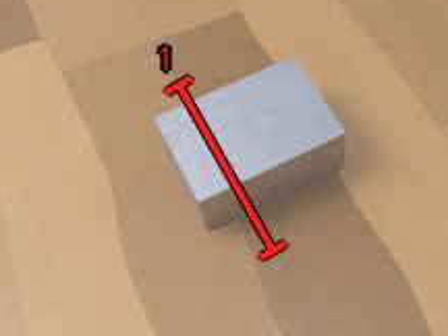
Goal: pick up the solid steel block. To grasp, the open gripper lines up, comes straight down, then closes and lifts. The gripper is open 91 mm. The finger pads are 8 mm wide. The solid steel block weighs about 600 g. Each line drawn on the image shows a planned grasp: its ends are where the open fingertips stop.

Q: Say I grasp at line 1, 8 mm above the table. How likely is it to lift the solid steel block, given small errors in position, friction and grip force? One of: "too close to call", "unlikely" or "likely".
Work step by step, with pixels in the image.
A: Open fingertips: (178, 85) and (273, 250)
Way in: clear.
The fingers overlap it by 20 mm from their tips.
Width at the pads: 43 mm
Once gripped, the pads press on it head-on.
Weight: about 600 g
Center of mass: (251, 143), 13 mm horizontally from the middle of where it's gripped
The pads can hold that.
Answer: likely
